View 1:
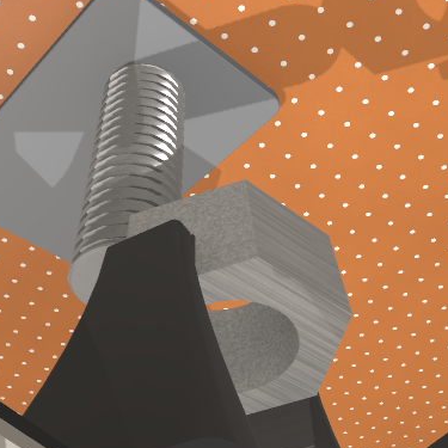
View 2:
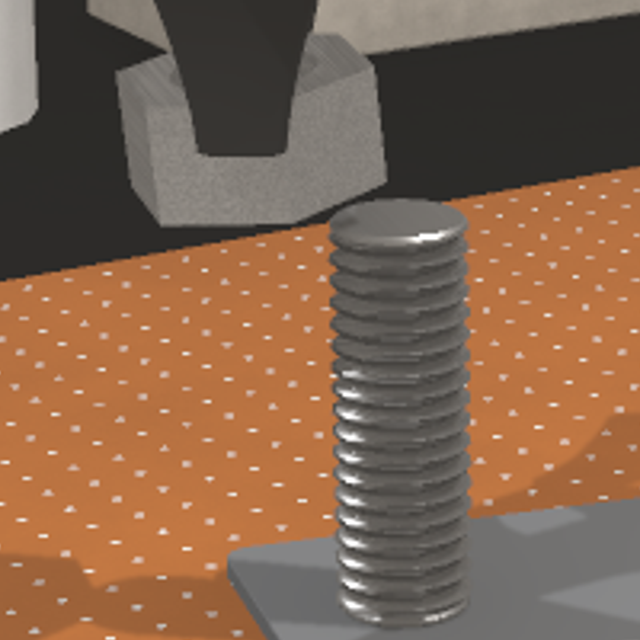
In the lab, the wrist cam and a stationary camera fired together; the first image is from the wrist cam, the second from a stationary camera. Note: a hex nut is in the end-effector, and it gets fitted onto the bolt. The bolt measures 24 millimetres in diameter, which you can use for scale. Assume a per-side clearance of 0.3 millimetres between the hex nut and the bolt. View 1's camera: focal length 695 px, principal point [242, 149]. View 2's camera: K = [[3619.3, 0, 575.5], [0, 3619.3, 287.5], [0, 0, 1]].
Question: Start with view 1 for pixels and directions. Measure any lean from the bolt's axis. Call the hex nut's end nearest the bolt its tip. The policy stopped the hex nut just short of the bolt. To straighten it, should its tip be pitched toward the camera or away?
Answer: Its tip should be pitched toward the camera.
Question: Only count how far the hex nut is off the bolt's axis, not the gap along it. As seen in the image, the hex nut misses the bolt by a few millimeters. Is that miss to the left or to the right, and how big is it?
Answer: To the right, 19.6 mm
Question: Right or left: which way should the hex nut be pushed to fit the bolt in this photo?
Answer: It should be pushed to the left.
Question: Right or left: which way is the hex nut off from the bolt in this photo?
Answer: It's off to the right.
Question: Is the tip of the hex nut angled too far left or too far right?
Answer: Too far left
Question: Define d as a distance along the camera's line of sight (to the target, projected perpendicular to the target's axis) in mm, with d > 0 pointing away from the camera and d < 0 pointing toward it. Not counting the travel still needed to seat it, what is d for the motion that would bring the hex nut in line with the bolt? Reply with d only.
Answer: 12.5
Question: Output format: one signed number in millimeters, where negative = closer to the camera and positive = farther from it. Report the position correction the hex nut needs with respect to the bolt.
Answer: 12.5
